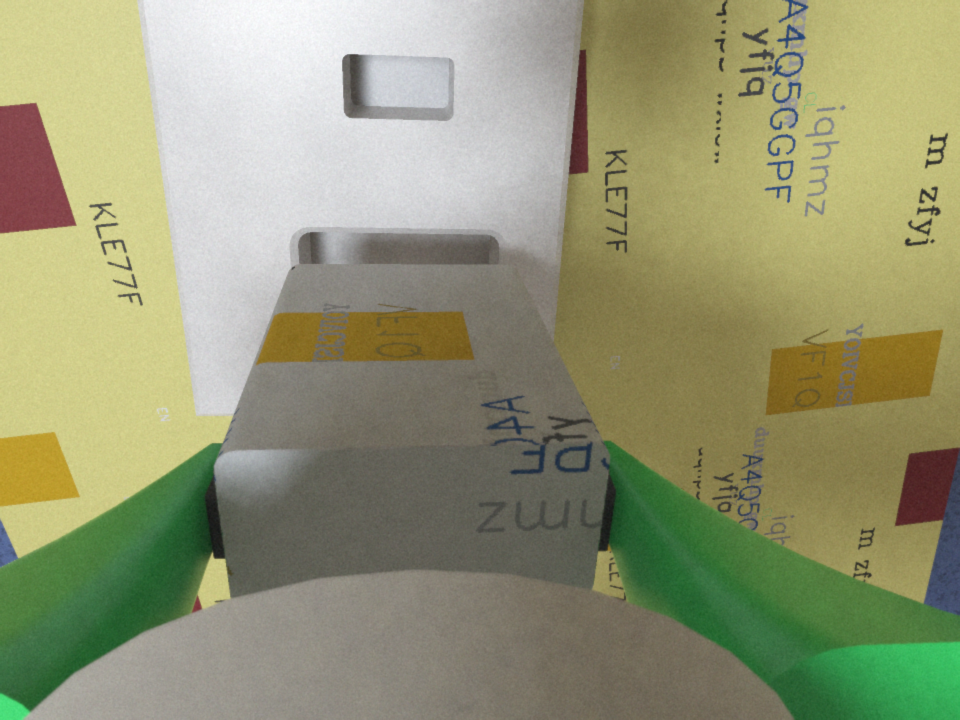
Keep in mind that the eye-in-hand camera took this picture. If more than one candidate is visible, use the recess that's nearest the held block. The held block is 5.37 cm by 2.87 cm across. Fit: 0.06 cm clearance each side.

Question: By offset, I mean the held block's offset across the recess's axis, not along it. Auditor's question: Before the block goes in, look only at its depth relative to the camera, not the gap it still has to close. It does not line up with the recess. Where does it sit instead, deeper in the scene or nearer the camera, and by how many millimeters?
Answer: Nearer the camera, 2.6 mm
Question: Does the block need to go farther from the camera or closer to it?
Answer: Farther from the camera, by 2.6 mm.
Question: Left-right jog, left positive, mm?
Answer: 1.5 mm
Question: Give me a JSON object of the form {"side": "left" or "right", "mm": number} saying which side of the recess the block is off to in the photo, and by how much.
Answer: {"side": "right", "mm": 1.5}
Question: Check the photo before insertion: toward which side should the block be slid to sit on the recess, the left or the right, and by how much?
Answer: The left, 1.5 mm
